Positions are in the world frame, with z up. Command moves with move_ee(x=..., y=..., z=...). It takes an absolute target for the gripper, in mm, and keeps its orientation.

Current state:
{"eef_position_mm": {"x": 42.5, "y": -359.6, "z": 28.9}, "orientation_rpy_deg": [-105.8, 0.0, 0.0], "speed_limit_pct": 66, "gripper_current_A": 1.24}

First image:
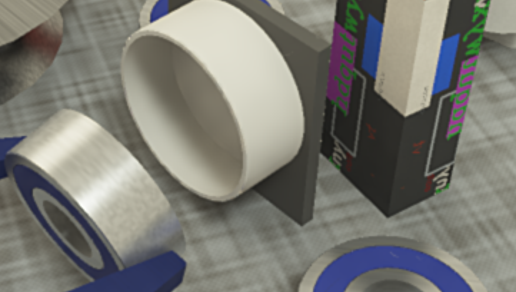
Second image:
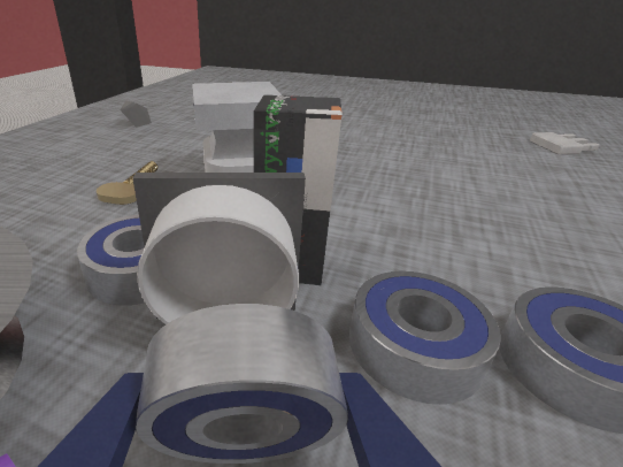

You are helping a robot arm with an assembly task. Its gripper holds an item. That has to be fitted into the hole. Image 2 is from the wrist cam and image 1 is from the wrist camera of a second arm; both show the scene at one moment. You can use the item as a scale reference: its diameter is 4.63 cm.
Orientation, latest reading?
[-105.8, 0.0, 0.0]
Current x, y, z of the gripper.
{"x": 42.5, "y": -359.6, "z": 28.9}
